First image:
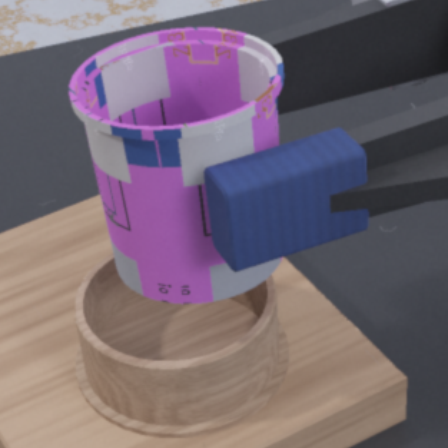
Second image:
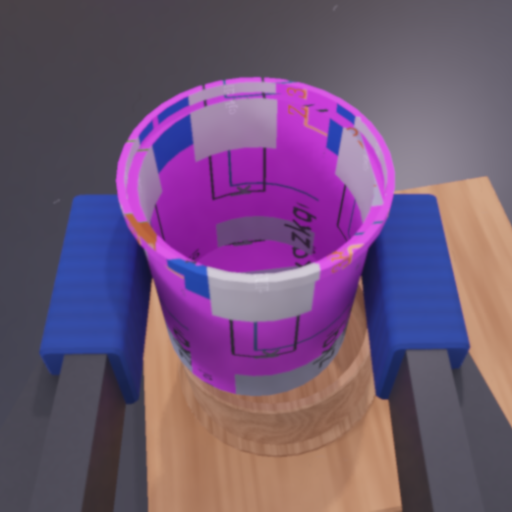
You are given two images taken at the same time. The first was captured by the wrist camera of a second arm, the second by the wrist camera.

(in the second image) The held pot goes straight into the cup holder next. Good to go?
No. Tilt the held pot's top 5.2 degrees left, pivoting on its bottom. Shift the held pot 3 mm right and 5 mm farther from the camera. Then push it straight in.
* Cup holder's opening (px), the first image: [175, 296]
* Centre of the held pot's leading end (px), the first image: [200, 252]
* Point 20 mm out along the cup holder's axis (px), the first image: [165, 217]
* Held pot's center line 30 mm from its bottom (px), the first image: [181, 115]
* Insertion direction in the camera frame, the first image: [0.06, 0.73, 0.68]
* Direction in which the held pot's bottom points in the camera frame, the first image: [0.09, 0.78, 0.62]
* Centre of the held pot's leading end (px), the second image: [257, 310]
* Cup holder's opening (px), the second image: [274, 314]
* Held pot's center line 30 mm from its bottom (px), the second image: [257, 204]
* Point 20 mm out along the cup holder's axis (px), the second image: [265, 256]
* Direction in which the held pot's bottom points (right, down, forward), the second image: [-0.03, 0.63, 0.78]
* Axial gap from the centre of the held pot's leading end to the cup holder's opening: 11 mm
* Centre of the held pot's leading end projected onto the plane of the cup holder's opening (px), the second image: [262, 339]
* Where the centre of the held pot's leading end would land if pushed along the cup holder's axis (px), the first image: [204, 294]
